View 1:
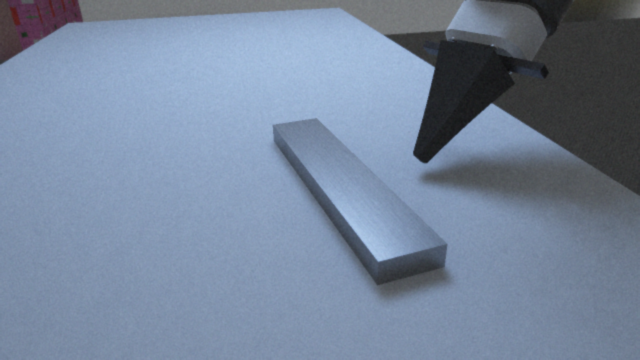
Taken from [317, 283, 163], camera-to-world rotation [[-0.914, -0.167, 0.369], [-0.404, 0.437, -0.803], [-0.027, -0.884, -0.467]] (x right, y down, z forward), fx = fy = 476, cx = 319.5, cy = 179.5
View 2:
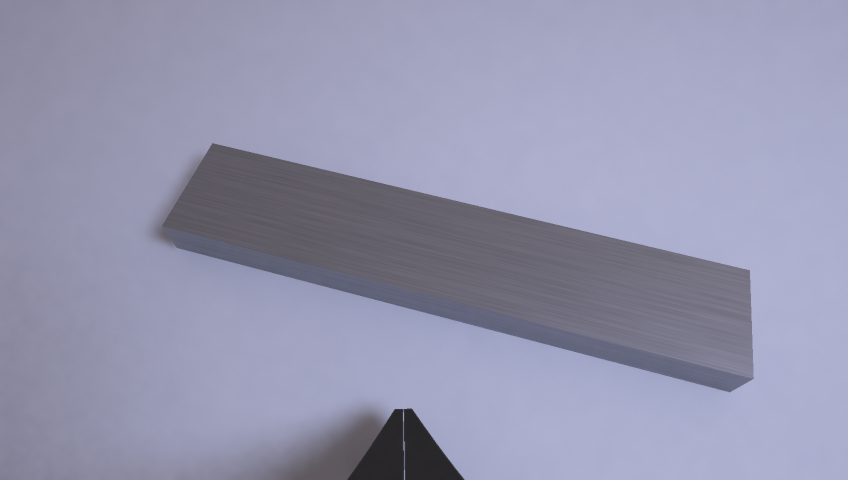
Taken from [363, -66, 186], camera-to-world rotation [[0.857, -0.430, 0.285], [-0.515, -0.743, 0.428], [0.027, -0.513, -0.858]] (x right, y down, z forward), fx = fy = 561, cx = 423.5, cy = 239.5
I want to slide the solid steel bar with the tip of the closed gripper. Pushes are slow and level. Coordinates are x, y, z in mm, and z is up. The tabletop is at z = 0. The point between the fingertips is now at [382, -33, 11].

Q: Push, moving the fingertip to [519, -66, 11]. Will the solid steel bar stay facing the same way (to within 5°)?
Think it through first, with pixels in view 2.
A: The push goes from [403, 429] to [792, 304].
In view 2, it goes mostly right.
The center of mass is at [452, 258]. Projected to the push's height, it's at [452, 253].
The push's line passes below the center of mass.
Pushing right, below the center of mass, turns it counterclockwise.
Answer: No.

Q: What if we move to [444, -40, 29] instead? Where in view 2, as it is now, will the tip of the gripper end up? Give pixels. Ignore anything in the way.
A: [592, 327]
